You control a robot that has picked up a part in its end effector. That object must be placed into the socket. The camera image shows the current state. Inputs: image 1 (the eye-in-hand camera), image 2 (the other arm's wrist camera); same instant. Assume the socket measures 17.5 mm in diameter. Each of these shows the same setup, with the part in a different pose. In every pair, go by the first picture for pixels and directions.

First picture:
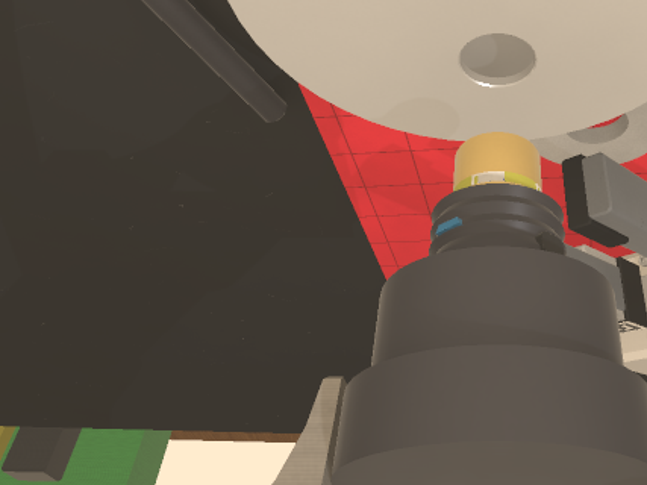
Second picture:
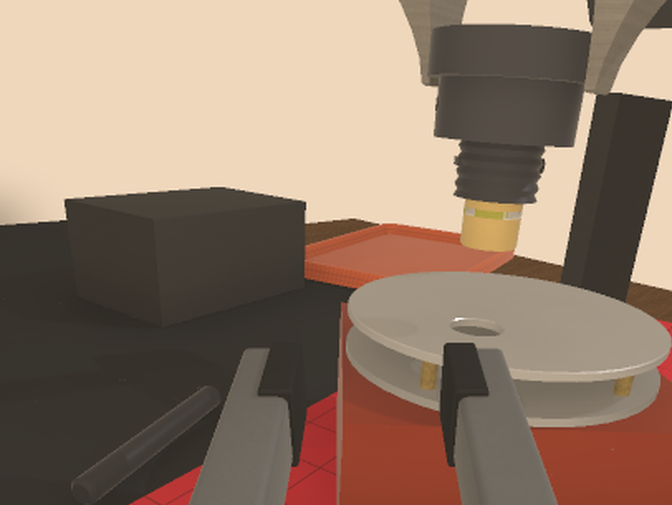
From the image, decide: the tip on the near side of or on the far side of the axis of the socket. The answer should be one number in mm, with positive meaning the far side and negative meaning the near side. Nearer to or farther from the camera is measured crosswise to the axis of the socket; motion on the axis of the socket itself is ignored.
0.0
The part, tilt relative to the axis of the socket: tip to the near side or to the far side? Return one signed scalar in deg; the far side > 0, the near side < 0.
0.0
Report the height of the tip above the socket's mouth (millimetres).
26.3

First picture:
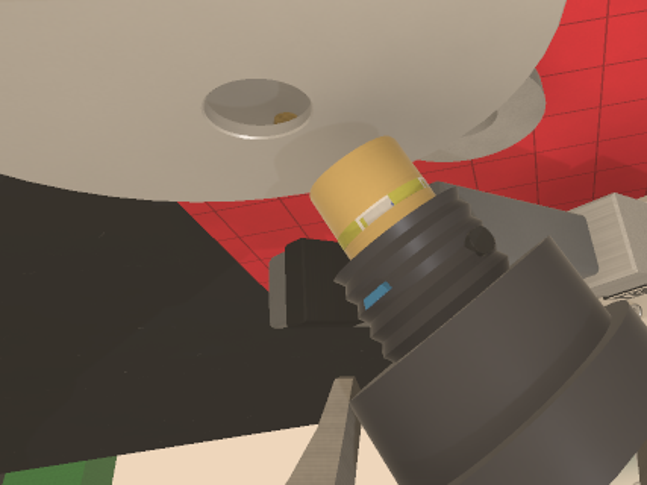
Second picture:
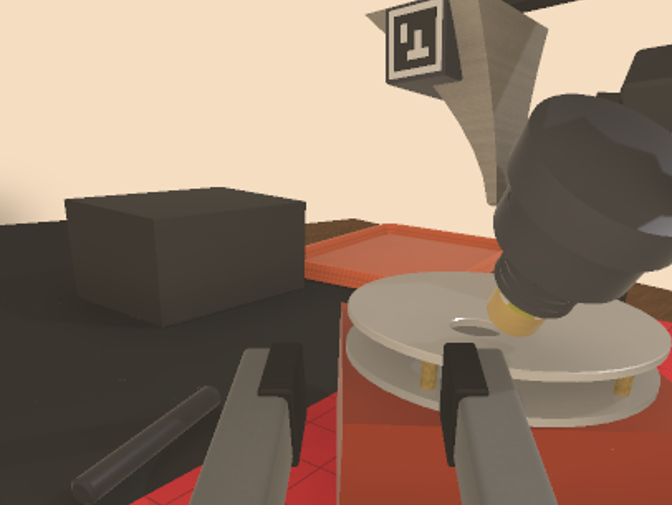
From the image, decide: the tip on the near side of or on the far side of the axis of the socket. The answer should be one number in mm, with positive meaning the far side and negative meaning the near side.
3.4
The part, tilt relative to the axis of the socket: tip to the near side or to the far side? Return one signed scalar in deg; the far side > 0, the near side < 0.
-11.3
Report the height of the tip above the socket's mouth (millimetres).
9.1

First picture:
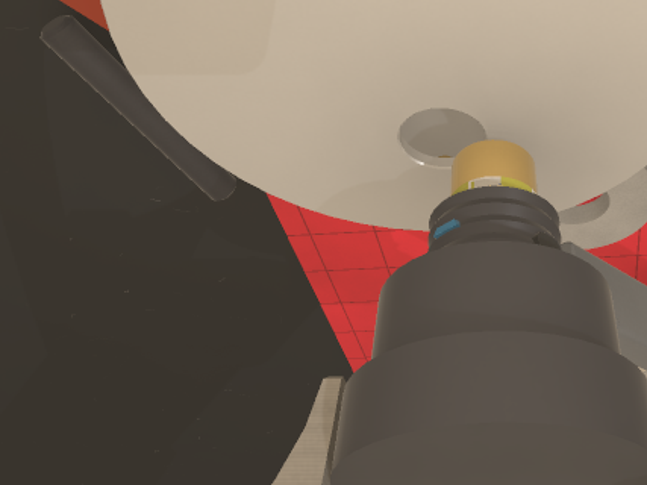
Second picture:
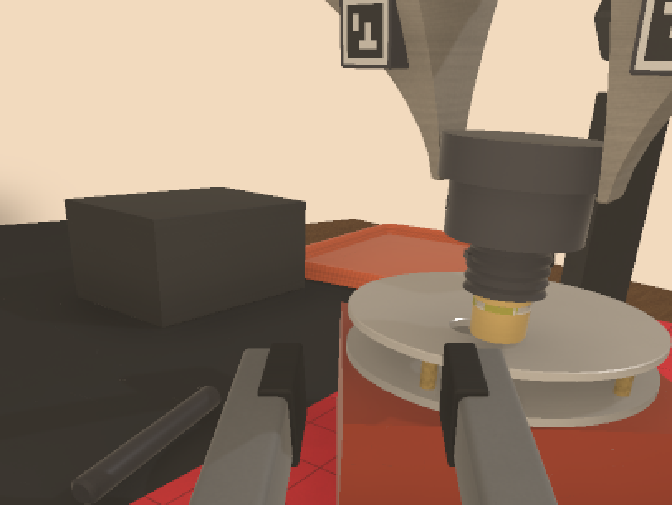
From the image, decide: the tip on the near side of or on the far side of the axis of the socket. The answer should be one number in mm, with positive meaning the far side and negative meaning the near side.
5.3
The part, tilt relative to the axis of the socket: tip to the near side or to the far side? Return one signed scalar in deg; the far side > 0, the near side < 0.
-1.2
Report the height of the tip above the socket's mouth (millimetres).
1.8
